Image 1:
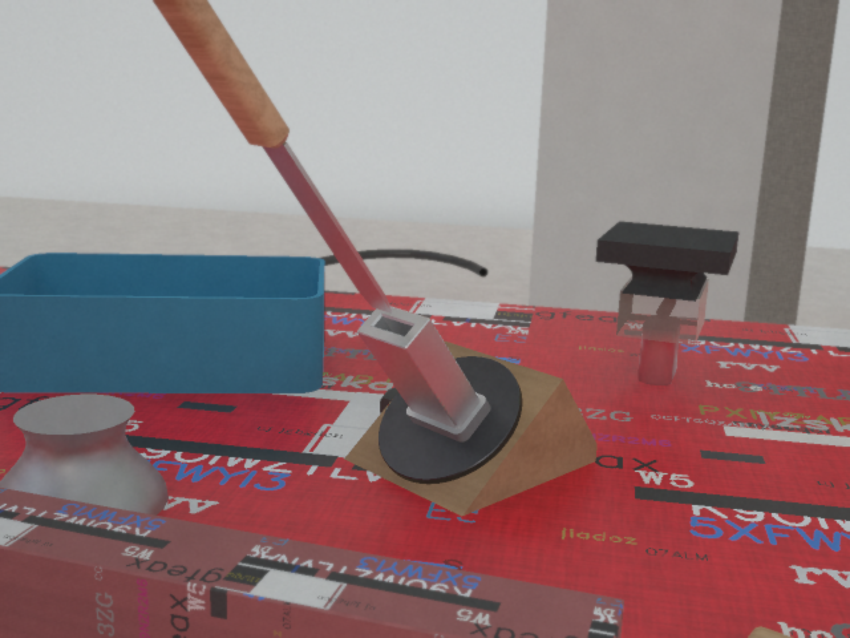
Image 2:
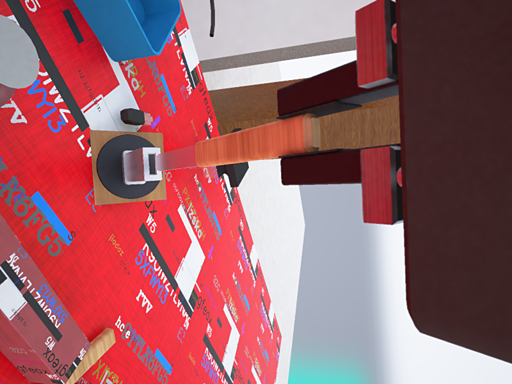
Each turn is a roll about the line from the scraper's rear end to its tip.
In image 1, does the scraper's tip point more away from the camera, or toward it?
away

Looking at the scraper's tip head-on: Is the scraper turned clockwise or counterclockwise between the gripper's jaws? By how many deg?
0°

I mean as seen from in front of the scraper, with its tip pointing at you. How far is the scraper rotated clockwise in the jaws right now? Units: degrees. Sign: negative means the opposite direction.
0
